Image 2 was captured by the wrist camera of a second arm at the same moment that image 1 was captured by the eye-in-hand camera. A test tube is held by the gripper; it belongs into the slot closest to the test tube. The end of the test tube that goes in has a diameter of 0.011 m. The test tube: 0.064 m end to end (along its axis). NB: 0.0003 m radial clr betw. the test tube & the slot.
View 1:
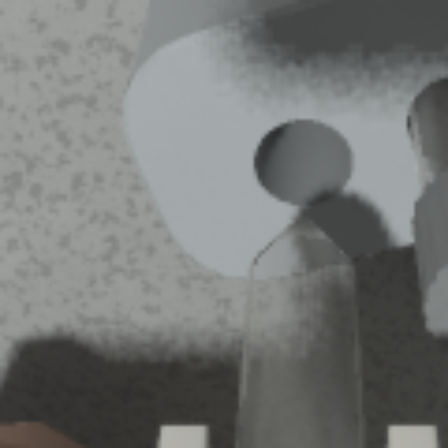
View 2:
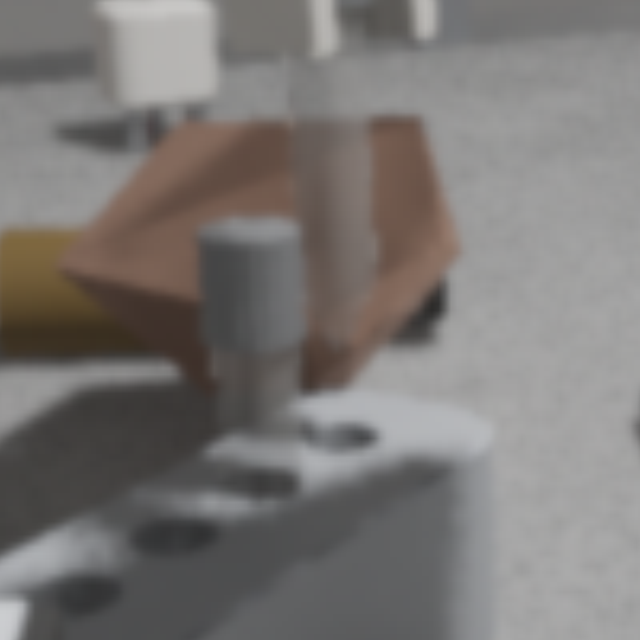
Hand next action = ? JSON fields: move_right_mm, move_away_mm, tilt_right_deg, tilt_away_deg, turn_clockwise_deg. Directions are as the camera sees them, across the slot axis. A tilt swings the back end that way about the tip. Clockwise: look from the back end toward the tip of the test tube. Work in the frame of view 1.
{"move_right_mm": 0.2, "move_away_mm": 0.0, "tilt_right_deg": 0, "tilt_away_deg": 0, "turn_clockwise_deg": 0}
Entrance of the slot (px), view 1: (303, 163)
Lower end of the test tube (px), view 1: (301, 228)
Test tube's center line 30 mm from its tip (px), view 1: (300, 413)
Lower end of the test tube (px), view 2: (338, 346)
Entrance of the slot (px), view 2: (341, 437)
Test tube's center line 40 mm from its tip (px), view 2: (326, 70)
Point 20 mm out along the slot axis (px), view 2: (335, 306)
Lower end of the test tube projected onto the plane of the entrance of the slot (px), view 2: (342, 437)
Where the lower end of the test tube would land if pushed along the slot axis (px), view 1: (301, 163)
